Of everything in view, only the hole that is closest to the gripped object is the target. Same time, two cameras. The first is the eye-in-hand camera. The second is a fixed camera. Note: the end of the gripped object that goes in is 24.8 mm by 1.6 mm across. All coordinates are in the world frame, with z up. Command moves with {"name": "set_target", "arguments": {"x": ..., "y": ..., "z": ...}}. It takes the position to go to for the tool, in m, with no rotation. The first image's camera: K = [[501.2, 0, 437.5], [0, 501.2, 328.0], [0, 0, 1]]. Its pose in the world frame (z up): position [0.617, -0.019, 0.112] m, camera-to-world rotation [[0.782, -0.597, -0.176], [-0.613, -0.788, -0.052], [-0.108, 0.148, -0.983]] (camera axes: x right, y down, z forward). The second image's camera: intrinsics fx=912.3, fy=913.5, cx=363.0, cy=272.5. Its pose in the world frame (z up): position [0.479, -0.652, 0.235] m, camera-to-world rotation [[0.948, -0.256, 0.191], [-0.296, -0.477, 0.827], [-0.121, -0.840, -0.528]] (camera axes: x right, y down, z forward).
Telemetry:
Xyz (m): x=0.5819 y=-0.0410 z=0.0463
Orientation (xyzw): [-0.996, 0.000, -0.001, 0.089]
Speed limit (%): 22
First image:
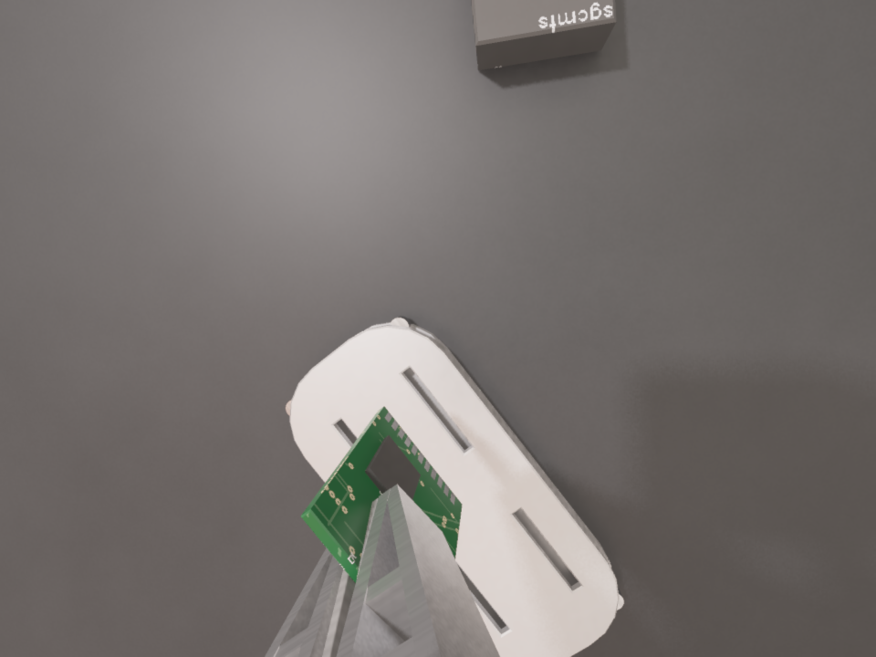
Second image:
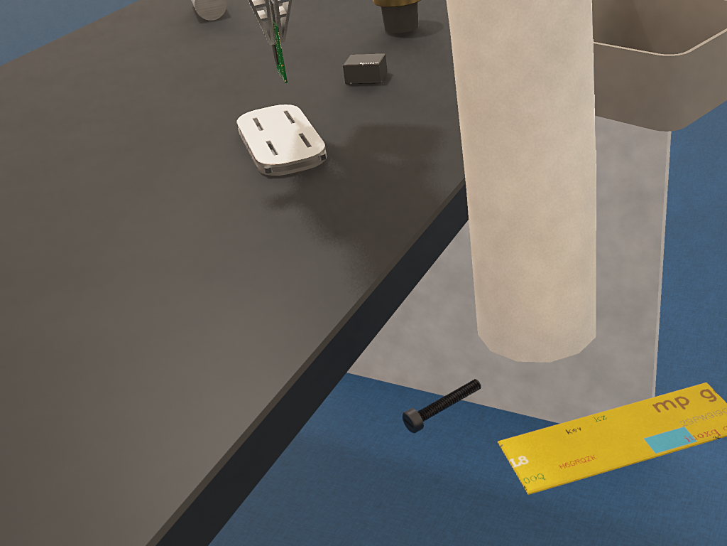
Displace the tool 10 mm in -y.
{"name": "set_target", "arguments": {"x": 0.5819, "y": -0.0510, "z": 0.0463}}
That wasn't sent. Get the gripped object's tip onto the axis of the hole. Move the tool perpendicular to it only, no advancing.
{"name": "set_target", "arguments": {"x": 0.5819, "y": -0.0410, "z": 0.0463}}
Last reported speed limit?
22%
